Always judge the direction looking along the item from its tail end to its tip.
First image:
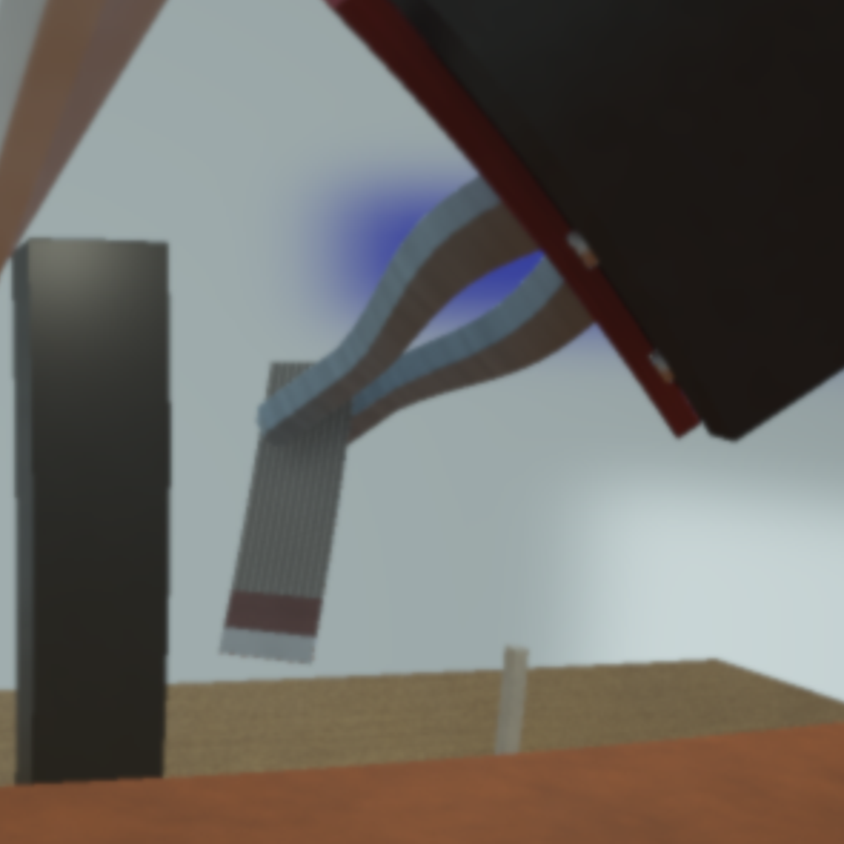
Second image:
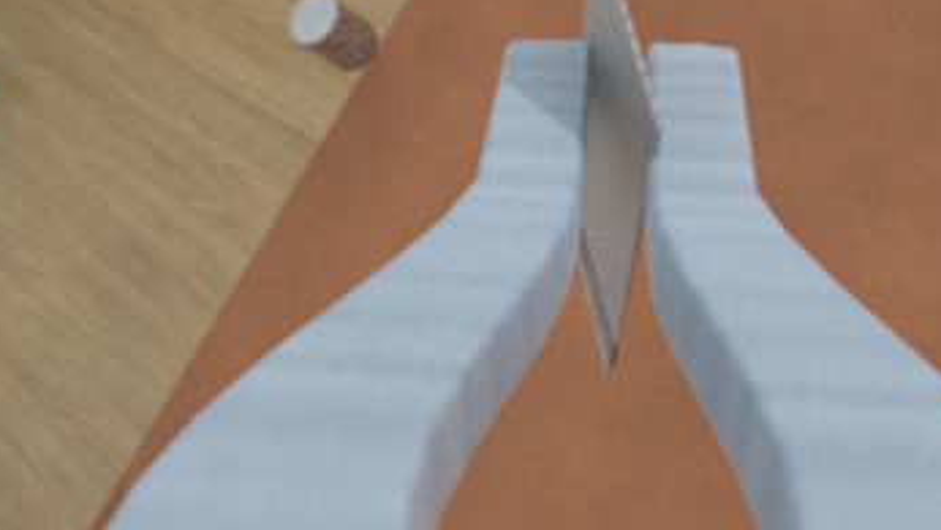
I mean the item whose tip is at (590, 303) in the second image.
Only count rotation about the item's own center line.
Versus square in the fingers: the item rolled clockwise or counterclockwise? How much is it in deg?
Counterclockwise, 17°
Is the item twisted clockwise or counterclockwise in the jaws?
Counterclockwise
